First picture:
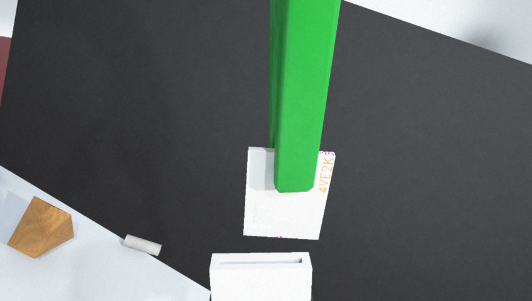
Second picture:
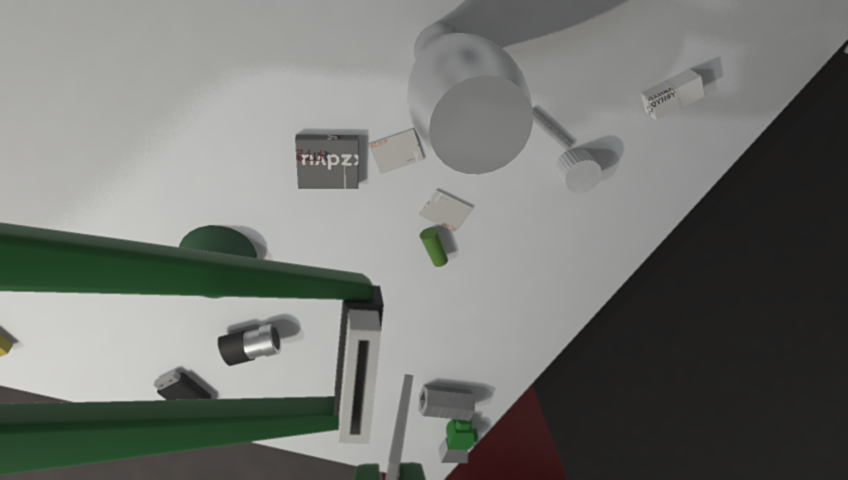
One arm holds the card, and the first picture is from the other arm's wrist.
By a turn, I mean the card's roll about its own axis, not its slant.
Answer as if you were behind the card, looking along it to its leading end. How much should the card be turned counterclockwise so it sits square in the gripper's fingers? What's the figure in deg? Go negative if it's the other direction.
7.5
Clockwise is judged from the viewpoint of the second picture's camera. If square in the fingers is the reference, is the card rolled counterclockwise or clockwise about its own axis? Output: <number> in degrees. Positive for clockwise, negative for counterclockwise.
7.5
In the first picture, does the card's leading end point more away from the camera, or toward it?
Away
